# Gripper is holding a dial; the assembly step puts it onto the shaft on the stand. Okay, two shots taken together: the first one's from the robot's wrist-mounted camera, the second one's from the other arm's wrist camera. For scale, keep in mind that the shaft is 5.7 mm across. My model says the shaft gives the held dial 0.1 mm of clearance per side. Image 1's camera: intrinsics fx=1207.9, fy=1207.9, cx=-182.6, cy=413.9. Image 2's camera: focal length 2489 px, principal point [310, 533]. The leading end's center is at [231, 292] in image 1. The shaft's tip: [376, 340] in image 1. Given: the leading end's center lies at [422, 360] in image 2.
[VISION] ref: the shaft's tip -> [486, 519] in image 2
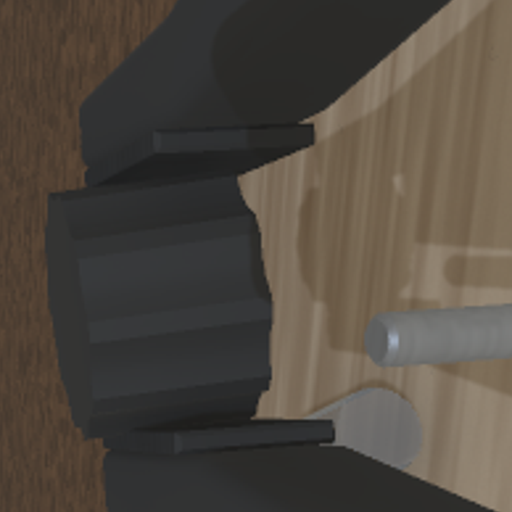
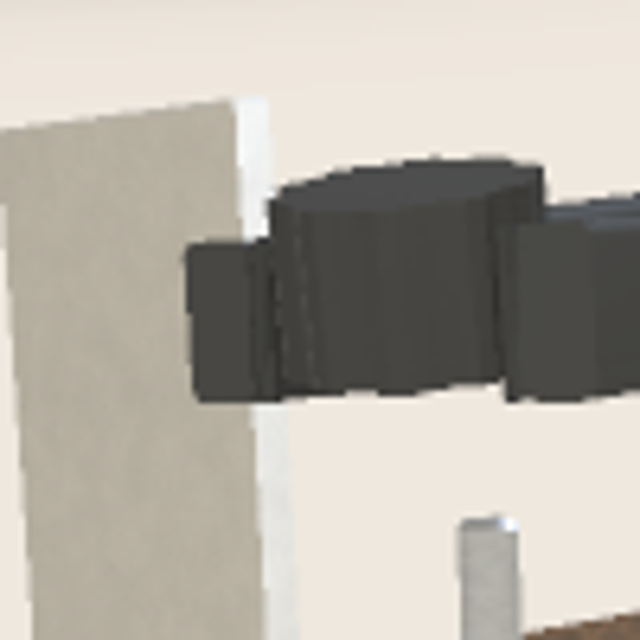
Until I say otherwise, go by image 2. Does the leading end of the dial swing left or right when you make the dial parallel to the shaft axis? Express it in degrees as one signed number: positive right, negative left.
-3

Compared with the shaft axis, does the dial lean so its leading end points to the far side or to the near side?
far side

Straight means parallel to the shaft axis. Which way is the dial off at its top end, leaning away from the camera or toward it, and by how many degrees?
Toward the camera, 11°

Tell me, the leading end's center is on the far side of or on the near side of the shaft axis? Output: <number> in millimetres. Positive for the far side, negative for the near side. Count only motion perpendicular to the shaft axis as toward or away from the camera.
3

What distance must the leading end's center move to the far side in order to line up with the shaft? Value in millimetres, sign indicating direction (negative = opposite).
-3

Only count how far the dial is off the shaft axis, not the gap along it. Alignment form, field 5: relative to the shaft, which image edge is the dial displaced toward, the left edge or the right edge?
Left edge
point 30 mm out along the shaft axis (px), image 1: [96, 360]
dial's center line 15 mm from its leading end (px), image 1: [85, 313]
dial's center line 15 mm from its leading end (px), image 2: [406, 203]
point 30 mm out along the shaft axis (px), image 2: [470, 197]
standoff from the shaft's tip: 15 mm
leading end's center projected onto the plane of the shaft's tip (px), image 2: [430, 518]
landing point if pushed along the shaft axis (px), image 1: [369, 283]

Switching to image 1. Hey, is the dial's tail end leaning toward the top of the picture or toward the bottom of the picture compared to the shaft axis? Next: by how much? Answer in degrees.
down, 4 degrees

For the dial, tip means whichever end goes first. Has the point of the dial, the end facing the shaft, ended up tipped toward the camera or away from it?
Toward the camera

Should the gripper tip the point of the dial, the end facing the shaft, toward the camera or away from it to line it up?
Away from it
